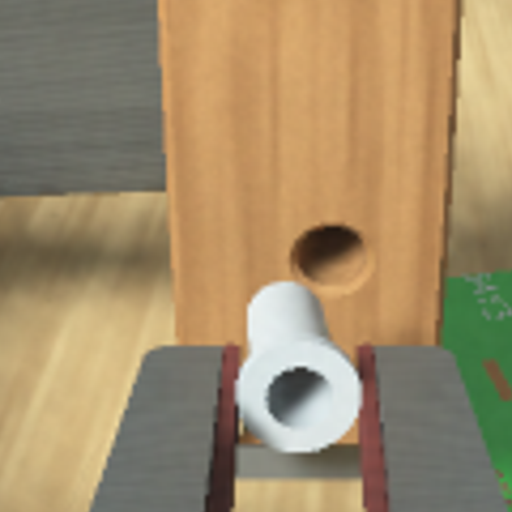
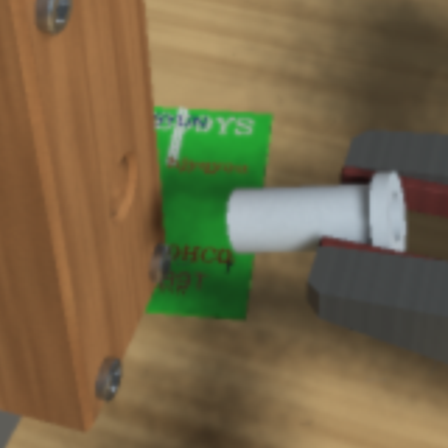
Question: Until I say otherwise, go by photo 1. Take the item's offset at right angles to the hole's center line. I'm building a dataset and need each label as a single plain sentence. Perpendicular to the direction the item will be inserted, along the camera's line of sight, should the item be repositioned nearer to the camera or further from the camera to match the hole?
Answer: It should be repositioned further from the camera.

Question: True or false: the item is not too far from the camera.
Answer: True

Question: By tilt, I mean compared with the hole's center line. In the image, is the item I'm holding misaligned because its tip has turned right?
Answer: No

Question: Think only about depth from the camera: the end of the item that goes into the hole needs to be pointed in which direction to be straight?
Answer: Toward the camera

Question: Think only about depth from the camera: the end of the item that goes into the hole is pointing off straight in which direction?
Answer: Away from the camera

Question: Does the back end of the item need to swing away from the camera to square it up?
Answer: Yes

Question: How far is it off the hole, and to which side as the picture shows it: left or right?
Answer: 5.2 mm to the left

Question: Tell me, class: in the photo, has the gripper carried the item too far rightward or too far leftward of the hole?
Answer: It has carried it too far leftward.
